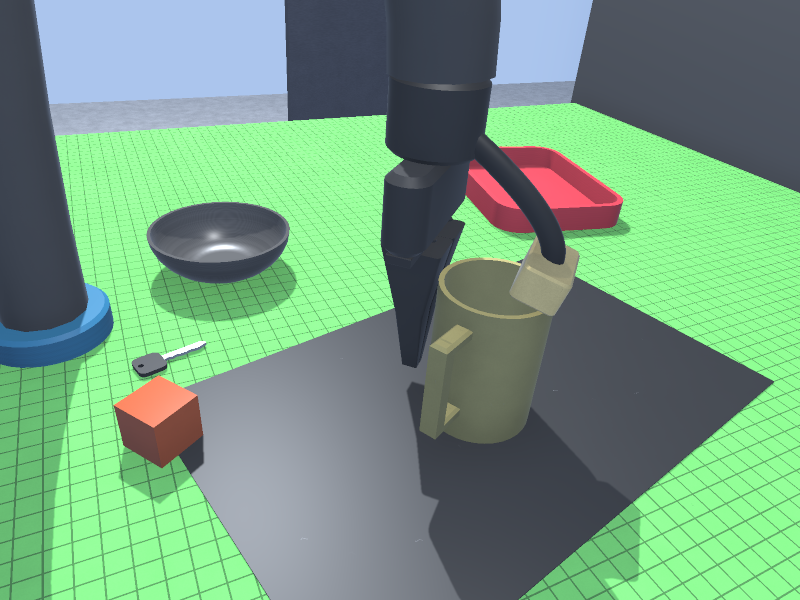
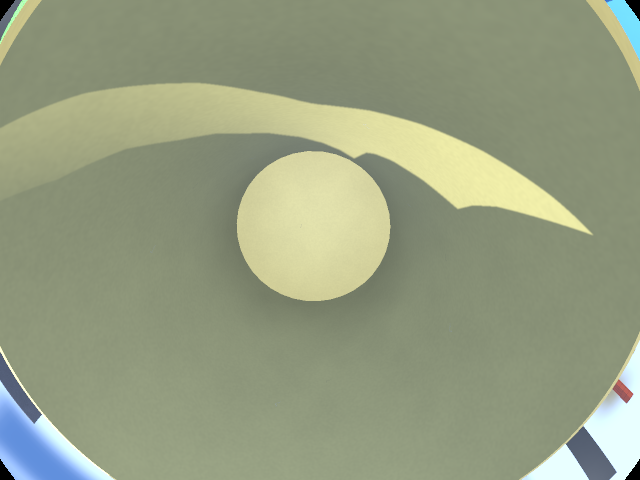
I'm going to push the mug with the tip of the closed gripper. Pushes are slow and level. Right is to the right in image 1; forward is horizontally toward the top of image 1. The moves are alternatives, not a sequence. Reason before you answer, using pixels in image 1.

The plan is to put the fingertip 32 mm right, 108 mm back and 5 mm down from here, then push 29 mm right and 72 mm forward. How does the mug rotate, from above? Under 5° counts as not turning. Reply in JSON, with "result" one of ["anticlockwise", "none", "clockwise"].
Center of mass: (479, 361)
Path: (469, 488) to (501, 406)
Looking along the push, its line passes 20 mm right of the center of mass.
Pushing on the right turns it counterclockwise.
Answer: {"result": "anticlockwise"}

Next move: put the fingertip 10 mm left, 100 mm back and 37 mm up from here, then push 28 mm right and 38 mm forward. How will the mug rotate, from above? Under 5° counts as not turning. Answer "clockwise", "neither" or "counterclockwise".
Center of mass: (479, 361)
Path: (401, 422) to (447, 381)
Looking along the push, its line passes 1 mm left of the center of mass.
That leaves almost no lever to turn it.
Answer: neither
